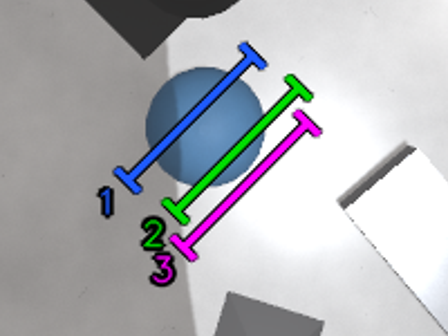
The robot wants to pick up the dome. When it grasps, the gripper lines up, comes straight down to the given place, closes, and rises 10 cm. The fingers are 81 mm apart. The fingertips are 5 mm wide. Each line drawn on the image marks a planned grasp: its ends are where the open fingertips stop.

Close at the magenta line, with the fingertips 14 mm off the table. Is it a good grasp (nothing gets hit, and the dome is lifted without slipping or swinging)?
No.
